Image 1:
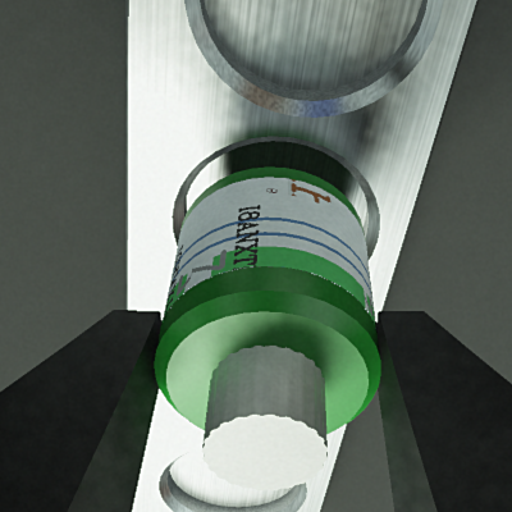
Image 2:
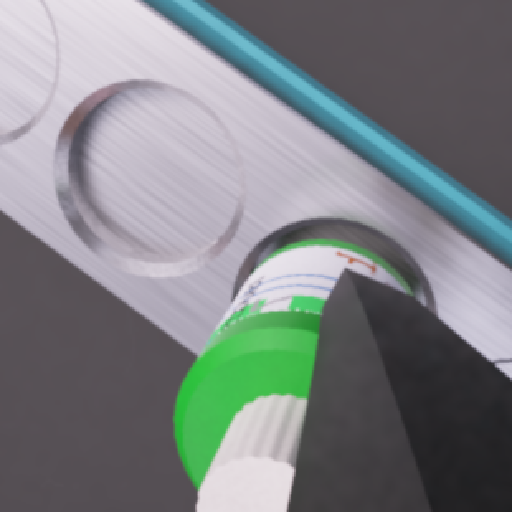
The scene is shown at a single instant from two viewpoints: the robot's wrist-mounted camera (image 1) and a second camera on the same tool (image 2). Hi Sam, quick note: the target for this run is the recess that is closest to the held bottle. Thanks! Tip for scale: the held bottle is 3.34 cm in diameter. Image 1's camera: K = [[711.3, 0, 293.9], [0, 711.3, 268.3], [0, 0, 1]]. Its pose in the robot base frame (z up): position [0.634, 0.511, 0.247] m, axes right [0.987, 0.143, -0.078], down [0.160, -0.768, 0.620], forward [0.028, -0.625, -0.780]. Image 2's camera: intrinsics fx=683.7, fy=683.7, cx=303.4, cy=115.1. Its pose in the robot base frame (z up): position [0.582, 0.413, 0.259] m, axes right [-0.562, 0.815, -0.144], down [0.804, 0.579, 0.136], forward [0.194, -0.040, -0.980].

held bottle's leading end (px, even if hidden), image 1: [273, 239]
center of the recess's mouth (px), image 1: [276, 229]
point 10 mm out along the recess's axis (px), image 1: [275, 262]
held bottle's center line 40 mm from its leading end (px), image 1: [266, 412]
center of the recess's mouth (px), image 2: [331, 316]
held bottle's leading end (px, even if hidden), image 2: [330, 322]
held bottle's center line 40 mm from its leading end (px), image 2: [279, 478]
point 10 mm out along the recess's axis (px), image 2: [323, 344]
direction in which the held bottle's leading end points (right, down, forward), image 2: [0.20, -0.20, 0.96]
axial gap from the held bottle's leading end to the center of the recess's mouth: 3 mm
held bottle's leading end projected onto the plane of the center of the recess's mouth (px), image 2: [332, 314]
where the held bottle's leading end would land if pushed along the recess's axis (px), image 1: [273, 229]

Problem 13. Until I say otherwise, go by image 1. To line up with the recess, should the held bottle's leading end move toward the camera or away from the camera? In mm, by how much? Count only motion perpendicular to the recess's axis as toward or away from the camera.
0 mm
